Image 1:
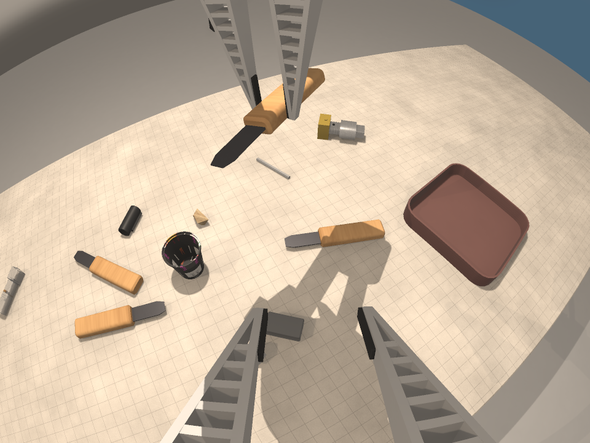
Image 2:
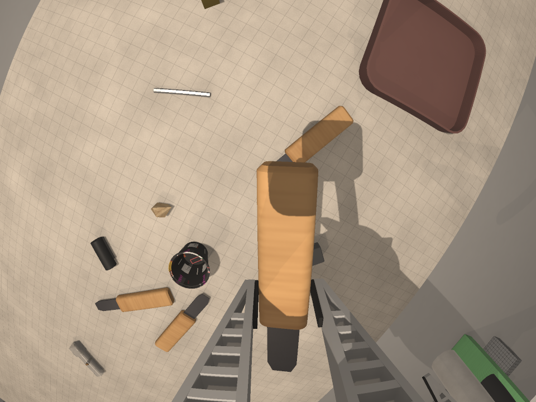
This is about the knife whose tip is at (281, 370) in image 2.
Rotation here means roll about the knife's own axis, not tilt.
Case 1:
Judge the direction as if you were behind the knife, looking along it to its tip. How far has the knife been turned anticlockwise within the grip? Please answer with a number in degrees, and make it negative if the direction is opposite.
-9.7
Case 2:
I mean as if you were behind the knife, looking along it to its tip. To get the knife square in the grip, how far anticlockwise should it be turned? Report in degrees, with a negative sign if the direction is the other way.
+9.7
